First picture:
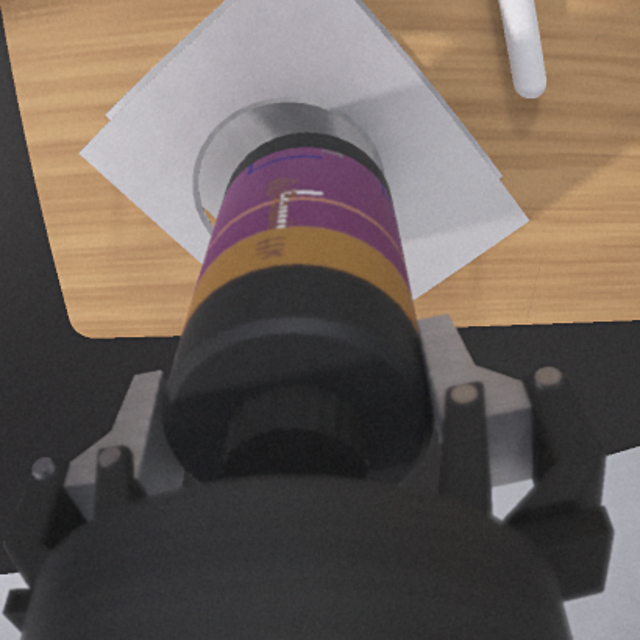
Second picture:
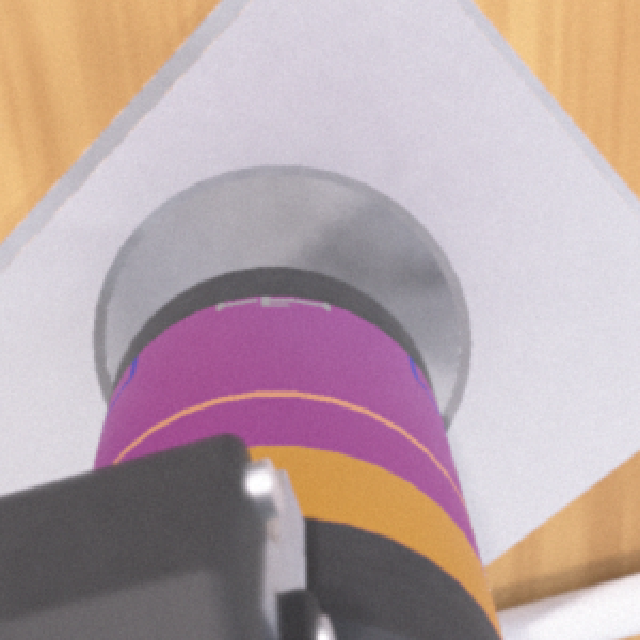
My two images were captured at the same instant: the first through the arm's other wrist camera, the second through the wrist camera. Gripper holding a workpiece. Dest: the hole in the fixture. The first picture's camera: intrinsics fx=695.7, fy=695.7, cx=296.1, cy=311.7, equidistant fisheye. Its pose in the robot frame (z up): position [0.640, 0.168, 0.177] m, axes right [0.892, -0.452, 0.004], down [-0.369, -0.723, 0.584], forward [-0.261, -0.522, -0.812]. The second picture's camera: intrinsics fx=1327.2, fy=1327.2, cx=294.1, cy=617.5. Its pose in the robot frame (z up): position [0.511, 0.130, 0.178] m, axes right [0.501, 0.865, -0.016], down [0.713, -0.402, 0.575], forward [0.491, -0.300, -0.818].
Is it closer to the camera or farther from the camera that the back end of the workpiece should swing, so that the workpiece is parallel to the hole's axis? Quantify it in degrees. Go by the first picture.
farther, 2.3°

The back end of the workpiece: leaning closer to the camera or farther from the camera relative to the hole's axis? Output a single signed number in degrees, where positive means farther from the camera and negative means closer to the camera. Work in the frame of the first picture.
-2.3

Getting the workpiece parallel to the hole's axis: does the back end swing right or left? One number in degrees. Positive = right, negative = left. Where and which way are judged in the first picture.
2.2

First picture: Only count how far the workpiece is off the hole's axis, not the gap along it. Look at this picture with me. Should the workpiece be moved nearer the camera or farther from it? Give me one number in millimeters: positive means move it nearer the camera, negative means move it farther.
+1.8 mm

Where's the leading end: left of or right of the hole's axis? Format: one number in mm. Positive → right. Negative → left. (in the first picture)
6.4
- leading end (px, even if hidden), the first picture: [308, 210]
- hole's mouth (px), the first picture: [288, 189]
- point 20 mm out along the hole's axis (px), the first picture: [288, 216]
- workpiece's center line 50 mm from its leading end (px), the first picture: [304, 289]
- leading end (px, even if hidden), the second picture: [272, 422]
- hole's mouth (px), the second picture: [282, 356]
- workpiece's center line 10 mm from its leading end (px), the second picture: [273, 447]
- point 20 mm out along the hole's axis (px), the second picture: [279, 407]
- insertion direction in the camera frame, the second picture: [0.02, -0.57, 0.82]
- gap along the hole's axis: 12.5 mm
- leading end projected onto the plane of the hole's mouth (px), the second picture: [274, 390]
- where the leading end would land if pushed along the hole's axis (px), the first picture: [307, 193]
